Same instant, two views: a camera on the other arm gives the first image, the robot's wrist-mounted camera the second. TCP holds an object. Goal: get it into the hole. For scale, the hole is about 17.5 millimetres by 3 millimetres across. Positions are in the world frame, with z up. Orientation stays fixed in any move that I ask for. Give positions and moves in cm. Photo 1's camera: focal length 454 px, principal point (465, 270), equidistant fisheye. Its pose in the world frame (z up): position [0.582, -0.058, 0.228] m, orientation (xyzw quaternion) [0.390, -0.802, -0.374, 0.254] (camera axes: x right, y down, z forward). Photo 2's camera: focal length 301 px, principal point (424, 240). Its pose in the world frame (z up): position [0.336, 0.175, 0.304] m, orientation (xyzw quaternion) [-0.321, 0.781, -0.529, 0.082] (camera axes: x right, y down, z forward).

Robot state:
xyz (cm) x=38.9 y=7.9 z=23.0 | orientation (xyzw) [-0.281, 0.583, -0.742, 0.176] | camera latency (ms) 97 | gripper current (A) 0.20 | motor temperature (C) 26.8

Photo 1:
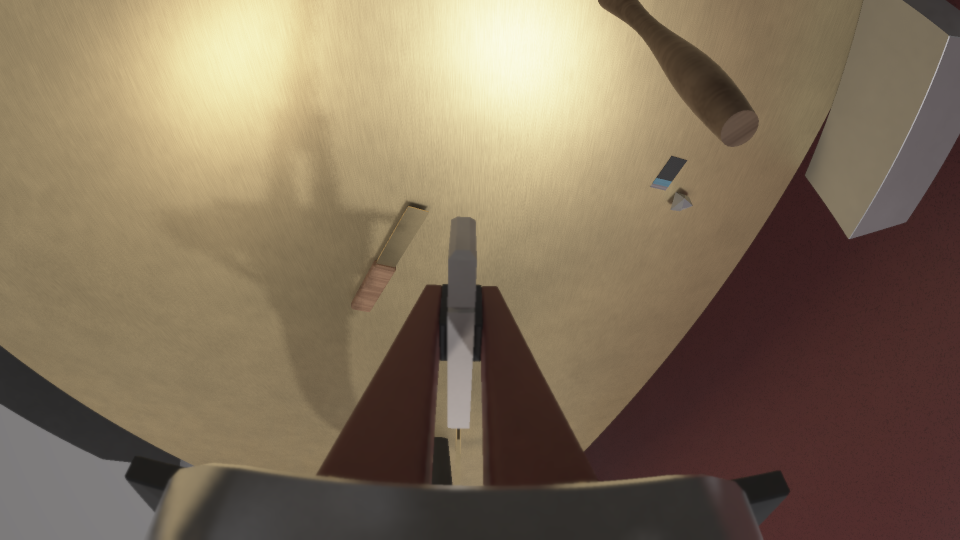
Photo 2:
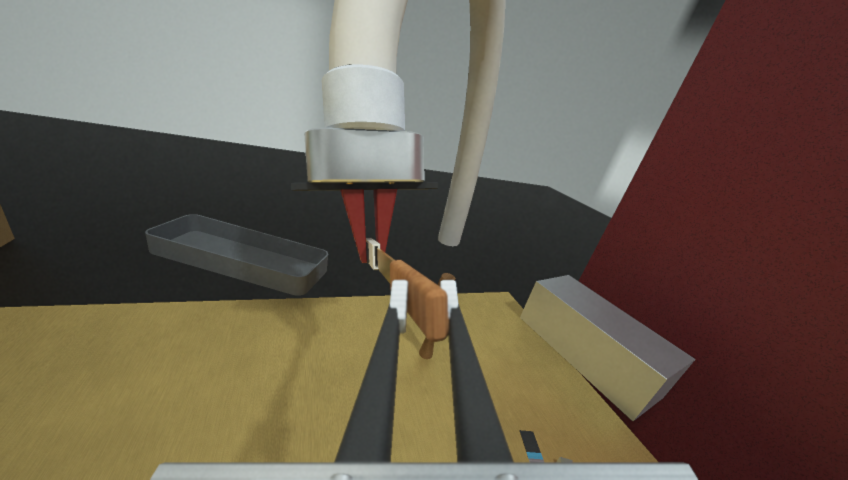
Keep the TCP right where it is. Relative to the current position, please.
x=0.0 y=0.0 z=0.0
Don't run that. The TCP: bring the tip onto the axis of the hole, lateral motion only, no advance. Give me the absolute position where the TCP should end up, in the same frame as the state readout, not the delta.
x=38.9 y=7.9 z=23.0
